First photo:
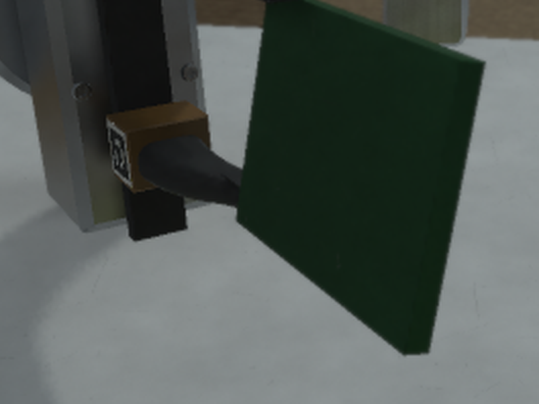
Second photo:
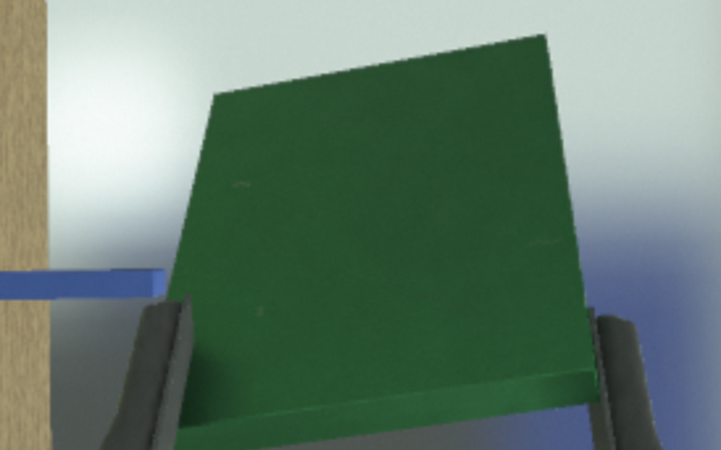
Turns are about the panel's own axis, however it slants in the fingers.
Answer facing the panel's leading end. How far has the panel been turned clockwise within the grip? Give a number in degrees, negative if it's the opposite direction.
14
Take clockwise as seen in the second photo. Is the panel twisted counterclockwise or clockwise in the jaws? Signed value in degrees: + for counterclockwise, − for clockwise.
14
